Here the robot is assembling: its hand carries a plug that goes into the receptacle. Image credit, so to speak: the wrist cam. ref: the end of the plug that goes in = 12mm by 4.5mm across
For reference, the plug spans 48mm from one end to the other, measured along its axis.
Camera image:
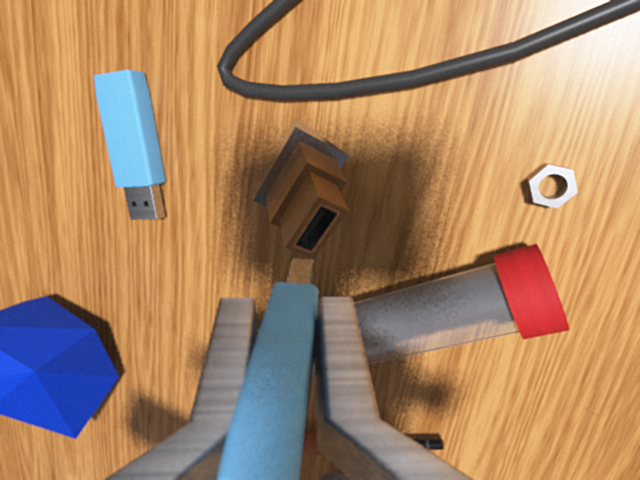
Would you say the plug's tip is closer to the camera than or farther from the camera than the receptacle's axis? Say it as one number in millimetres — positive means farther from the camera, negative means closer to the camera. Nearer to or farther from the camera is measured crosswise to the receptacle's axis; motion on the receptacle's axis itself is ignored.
2.4
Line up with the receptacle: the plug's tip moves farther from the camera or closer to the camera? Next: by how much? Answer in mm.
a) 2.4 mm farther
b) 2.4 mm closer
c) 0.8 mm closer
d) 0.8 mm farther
b
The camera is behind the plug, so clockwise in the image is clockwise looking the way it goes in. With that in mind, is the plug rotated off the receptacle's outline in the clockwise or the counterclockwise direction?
It's rotated off in the counterclockwise direction.
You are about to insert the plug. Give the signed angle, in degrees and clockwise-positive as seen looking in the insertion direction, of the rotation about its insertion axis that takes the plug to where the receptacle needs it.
+28.7°
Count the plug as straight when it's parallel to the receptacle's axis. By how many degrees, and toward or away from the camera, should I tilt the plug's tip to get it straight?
10.5 degrees, toward the camera.
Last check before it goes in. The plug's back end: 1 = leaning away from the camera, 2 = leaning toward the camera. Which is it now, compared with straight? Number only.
2
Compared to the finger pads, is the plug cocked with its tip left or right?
right
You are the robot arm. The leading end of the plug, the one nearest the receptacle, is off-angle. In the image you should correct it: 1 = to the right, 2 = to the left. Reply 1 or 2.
2
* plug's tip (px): [302, 282]
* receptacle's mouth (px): [316, 229]
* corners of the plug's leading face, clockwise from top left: [292, 257], [313, 259], [311, 305], [291, 303]
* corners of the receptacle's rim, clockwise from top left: [321, 205], [337, 213], [311, 251], [294, 244]
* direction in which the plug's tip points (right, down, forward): [0.07, -0.46, 0.89]
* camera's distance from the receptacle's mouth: 9.8 cm
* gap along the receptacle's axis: 14.7 mm
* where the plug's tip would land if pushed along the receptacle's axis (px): [293, 243]
